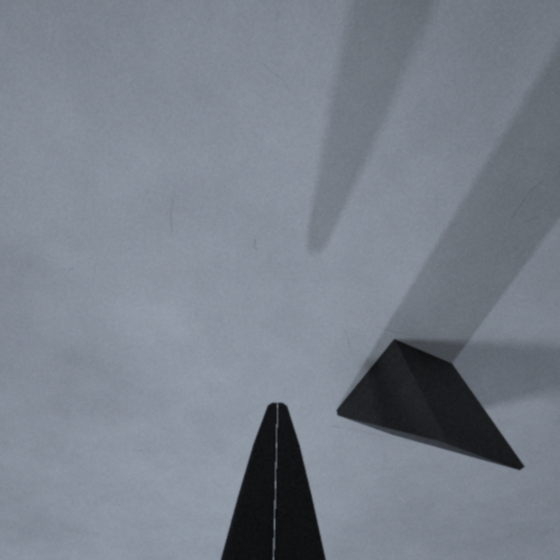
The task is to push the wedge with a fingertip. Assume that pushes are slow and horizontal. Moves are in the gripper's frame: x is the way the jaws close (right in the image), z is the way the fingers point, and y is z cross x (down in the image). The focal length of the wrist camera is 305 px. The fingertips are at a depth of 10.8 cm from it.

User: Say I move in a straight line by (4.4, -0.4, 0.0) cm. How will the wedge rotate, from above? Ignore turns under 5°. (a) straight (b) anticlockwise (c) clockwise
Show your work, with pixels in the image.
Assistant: The push goes from (277, 406) to (404, 401).
In the image, it goes mostly right.
The center of mass is at (413, 406). Projected to the push's height, it's at (421, 424).
The push's line passes above the center of mass.
Pushing right, above the center of mass, turns it clockwise.
Answer: c

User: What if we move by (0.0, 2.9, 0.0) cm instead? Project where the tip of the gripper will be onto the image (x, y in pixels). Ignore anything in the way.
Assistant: (276, 458)
